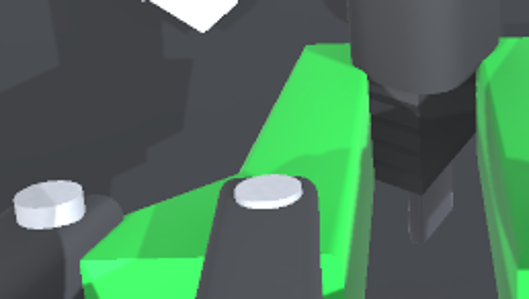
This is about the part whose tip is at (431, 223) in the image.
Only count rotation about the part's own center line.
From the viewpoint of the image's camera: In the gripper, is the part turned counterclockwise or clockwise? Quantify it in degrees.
30.4° clockwise
